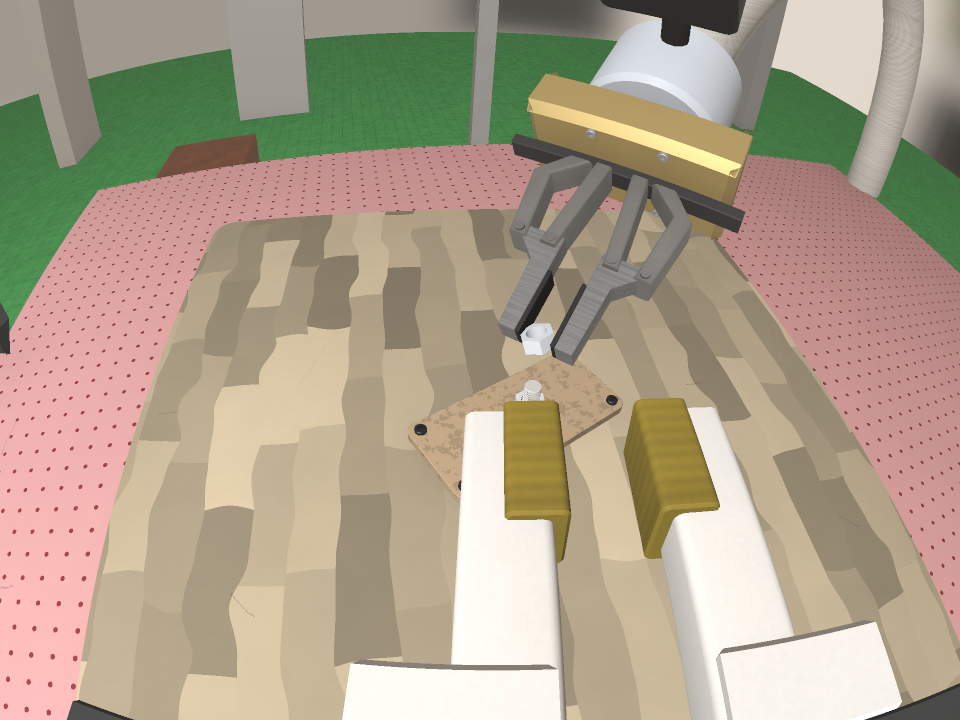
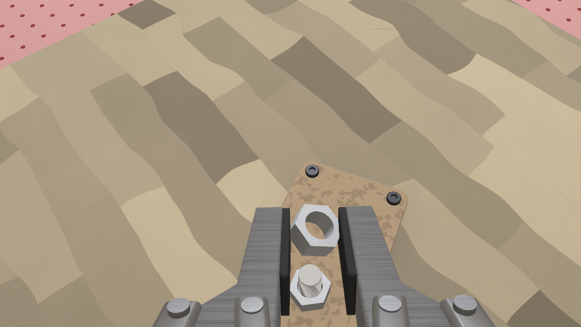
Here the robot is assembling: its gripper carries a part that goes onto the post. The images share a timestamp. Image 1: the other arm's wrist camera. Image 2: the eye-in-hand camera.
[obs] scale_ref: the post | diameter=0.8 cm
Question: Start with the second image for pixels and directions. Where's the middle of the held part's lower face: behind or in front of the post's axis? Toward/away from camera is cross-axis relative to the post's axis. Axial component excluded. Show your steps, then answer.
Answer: The second image: leading end at (310, 235), post at (310, 274)
The first image: leading end at (539, 346), post at (533, 385)
Let g be the gap along the axis, d the offset away from the second image's camera, and s the offset to the right in the second image
s ≈ -0.1 mm
In the second image it looks 11.0 mm out along the axis: 0.38 g + 0.92 d = 11.0
In the first image it looks 16.4 mm out along the axis: 0.69 g - 0.67 d + 0.27 s = 16.4
Solving: g = 25.3 mm, d = 1.5 mm
=> behind
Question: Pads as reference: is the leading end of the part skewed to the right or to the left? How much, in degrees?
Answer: left, 22°
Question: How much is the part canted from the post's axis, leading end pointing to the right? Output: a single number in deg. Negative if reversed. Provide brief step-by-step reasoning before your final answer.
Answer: Leading end at (310, 235)
10 mm back along its center line: (324, 219)
If it were straight, that would be at (310, 219)
The difference has a component of 13.5 px to the right
At about 3.68 px/mm, that's 13.5 / 3.68 = 3.7 mm
Its top leans asin(3.7 / 10) = 22° that way, so its leading end points to the left
=> -22
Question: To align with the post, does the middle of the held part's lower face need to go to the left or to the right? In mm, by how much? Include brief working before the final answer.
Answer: Leading end at (310, 235), post at (310, 274)
Gap along the axis ≈ 25.2 mm
Pushed straight on, it lands at (309, 270)
Its miss has a component of 0.3 px to the left
Scale that way ≈ 3.05 px/mm
Offset = 0.3 / 3.05 = 0.1 mm
=> right, 0.1 mm
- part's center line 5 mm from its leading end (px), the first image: (537, 335)
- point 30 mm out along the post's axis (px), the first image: (542, 335)
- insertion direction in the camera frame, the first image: [-0.06, 0.71, 0.70]
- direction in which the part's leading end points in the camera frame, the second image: [-0.35, 0.54, 0.76]
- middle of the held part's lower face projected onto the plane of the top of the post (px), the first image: (531, 388)
